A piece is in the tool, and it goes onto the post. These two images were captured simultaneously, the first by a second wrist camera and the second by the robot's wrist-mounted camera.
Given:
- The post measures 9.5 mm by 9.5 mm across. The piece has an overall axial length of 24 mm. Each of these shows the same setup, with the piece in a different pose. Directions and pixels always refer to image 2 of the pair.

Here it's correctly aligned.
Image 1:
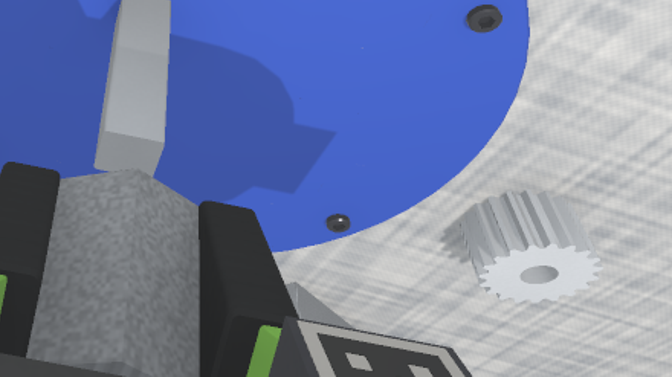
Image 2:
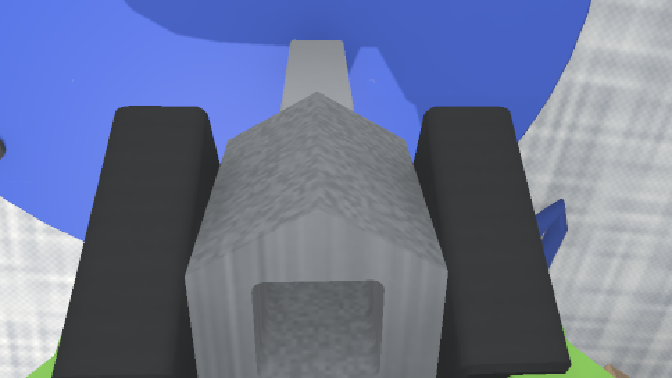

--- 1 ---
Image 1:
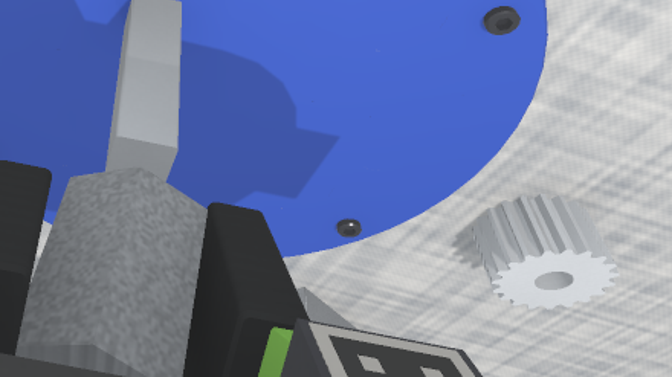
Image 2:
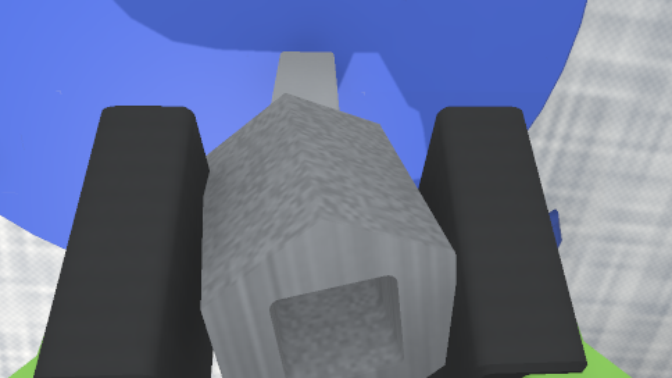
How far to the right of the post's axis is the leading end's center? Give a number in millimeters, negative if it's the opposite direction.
-0.3
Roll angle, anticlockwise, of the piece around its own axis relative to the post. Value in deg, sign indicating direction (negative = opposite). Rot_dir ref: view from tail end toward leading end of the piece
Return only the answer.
8

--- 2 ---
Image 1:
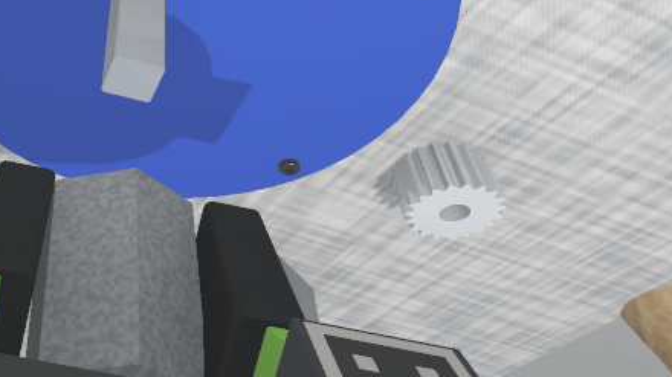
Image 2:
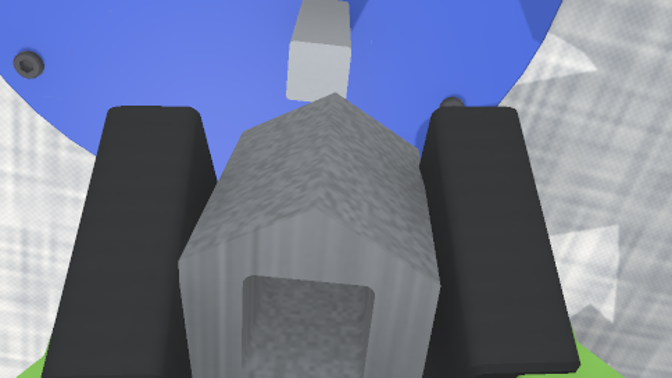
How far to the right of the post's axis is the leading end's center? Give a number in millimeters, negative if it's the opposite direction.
2.3
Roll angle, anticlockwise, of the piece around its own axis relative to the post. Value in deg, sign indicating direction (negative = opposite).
1

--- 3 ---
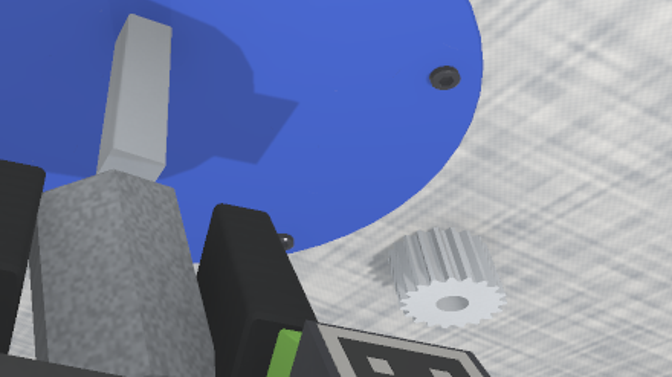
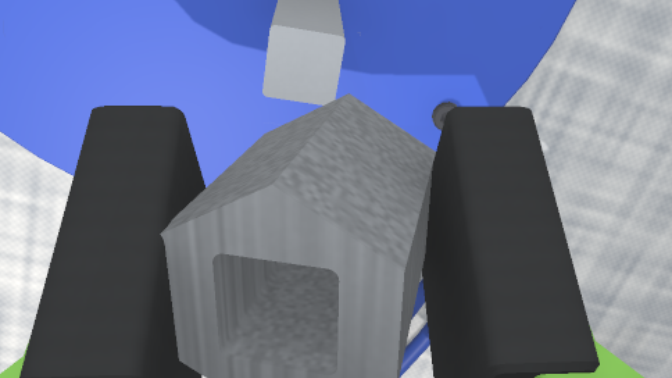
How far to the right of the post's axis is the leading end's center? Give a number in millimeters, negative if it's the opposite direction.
4.8
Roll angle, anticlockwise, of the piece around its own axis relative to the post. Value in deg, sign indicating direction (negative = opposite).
9

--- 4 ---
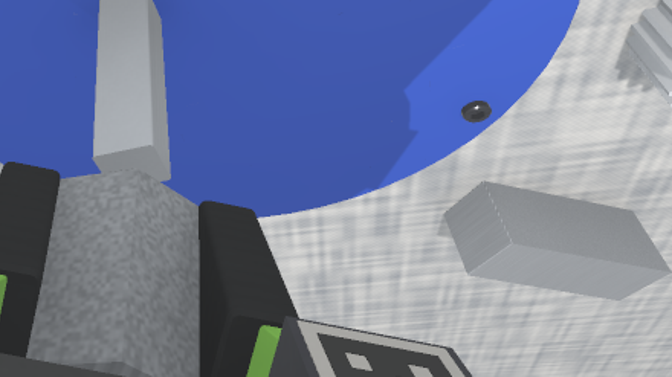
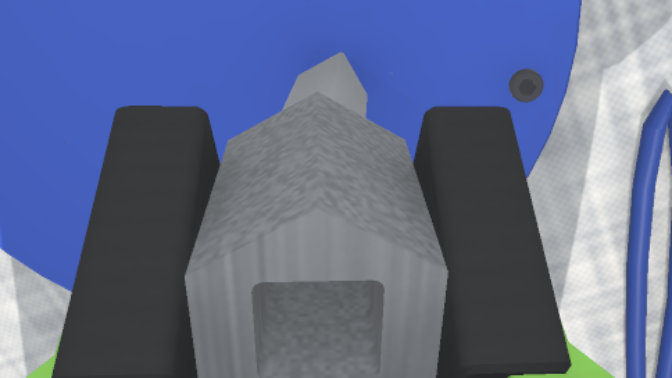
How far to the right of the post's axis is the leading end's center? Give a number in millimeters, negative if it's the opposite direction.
1.1
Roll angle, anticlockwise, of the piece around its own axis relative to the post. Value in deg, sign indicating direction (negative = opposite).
-30
